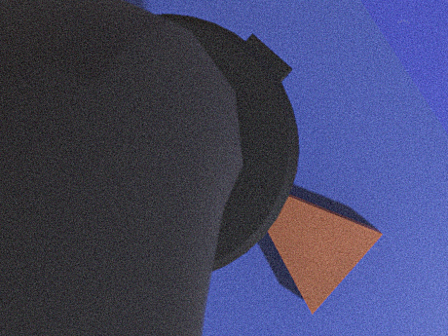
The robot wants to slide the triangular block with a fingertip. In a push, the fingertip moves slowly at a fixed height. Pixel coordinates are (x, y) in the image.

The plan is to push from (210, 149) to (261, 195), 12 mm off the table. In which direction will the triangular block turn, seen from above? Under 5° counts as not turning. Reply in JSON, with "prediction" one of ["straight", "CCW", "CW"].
{"prediction": "straight"}
